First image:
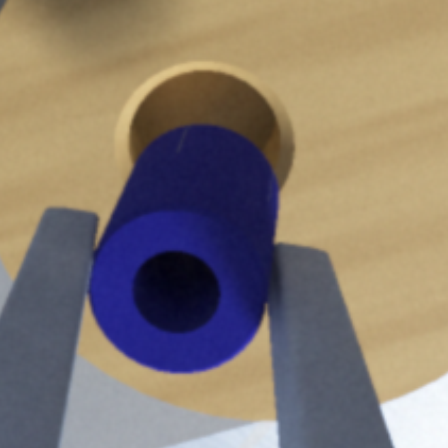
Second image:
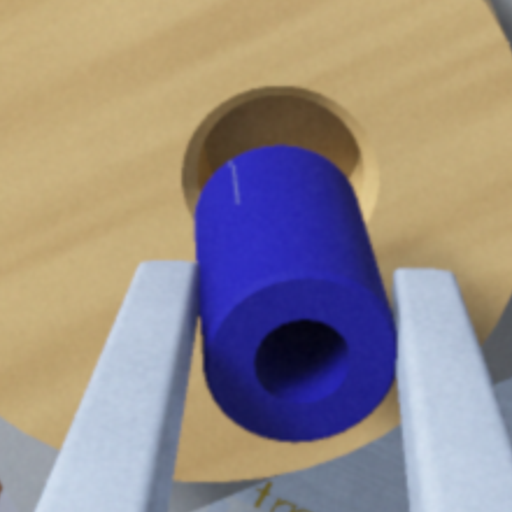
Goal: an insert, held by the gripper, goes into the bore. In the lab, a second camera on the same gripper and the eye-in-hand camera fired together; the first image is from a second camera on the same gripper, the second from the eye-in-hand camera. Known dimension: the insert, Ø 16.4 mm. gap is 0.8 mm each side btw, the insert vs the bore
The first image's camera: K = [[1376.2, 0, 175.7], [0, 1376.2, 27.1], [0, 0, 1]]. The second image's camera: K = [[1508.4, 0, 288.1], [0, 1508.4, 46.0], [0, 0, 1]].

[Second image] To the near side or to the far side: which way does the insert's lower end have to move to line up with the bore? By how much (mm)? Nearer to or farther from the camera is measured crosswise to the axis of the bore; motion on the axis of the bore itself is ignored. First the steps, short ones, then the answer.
The second image: tip at (277, 222), bore at (280, 179)
The first image: tip at (203, 197), bore at (204, 147)
Let g be the gap along the axis, d the offset away from the second image's camera, and s the offset to the right in the second image
s ≈ 0.0 mm
In the second image it looks 4.2 mm out along the axis: 0.37 g + 0.93 d = 4.2
In the first image it looks 5.3 mm out along the axis: 0.37 g - 0.91 d - 0.19 s = 5.3
Solving: g = 12.9 mm, d = -0.6 mm
So: 0.6 mm to the far side

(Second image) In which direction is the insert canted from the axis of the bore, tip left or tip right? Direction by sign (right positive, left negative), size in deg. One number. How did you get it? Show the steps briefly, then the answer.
Tip at (277, 222)
20 mm back along its center line: (296, 328)
If it were straight, that would be at (271, 316)
The difference has a component of 25.6 px right
At about 11.75 px/mm, that's 25.6 / 11.75 = 2.2 mm
Its rear end leans asin(2.2 / 20) = 6° that way, so its tip points left
So: -6

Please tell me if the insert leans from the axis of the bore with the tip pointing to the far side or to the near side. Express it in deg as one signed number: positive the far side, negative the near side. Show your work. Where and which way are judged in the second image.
If it were straight, the insert would be seen about 23° from end-on
It's seen about 27° from end-on
Its rear end leans 27 - 23 = 4° to the far side, so its tip points to the near side
So: -4
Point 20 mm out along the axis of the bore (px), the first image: (204, 219)
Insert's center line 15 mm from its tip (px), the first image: (188, 249)
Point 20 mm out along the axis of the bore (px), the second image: (275, 259)
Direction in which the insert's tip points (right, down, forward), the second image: [-0.09, -0.34, 0.94]
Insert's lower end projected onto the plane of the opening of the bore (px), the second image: (280, 173)
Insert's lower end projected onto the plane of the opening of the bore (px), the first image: (203, 152)
